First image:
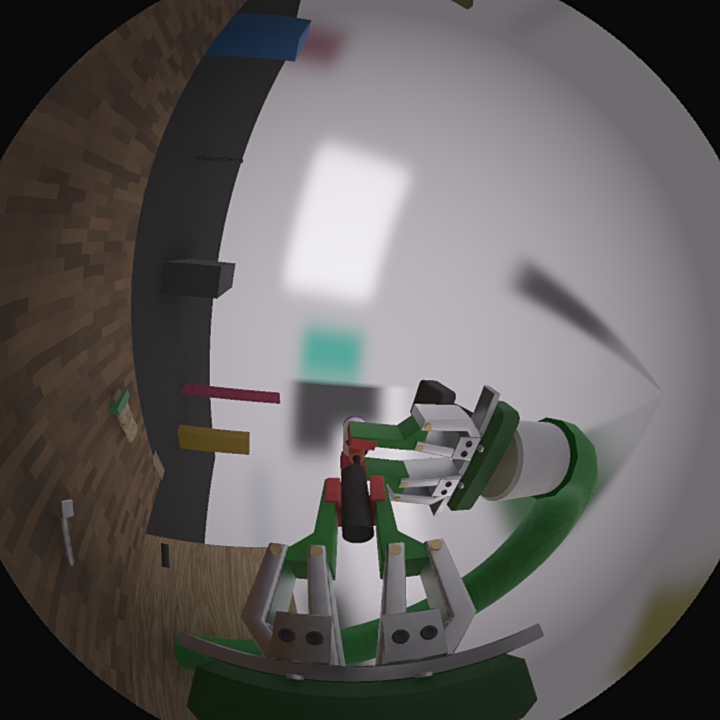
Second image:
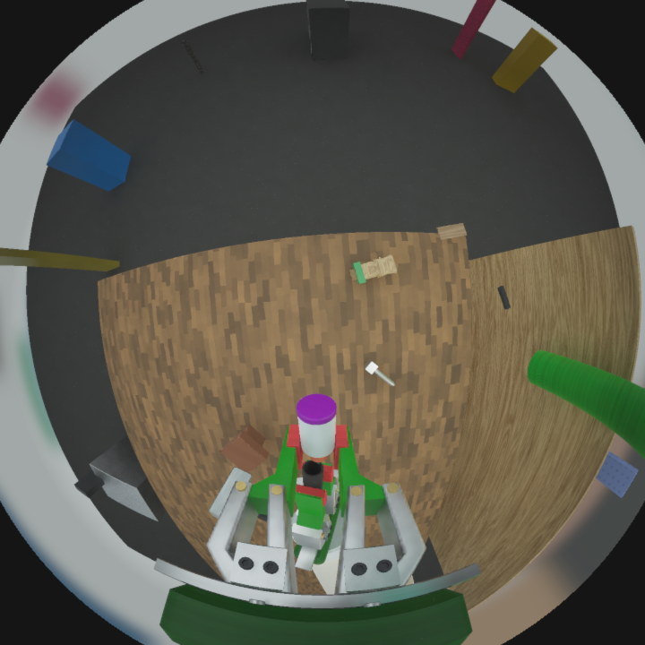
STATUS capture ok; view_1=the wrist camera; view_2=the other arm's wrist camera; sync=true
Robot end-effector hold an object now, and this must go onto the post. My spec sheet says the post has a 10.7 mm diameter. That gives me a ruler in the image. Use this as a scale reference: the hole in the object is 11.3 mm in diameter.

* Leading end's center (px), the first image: (353, 473)
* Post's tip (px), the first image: (357, 465)
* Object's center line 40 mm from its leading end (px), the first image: (358, 531)
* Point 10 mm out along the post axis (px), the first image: (357, 476)
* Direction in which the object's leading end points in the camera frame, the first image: [-0.07, -0.25, 0.97]
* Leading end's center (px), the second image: (312, 467)
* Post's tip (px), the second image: (318, 461)
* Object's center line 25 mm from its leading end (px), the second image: (312, 485)
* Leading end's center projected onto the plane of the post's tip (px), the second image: (312, 457)
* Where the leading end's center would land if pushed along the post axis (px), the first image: (353, 459)

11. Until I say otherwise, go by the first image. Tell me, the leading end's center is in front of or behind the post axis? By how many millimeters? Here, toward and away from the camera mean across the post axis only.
In front, 5 mm

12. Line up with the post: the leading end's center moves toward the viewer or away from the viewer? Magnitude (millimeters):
Away, 5 mm

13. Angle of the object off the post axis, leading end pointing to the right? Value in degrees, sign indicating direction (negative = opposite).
-1.4

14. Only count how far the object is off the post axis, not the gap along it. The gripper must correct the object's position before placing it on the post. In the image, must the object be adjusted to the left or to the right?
To the right

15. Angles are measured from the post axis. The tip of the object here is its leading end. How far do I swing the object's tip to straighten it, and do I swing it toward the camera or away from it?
2.1°, toward the camera

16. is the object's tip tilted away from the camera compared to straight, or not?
yes
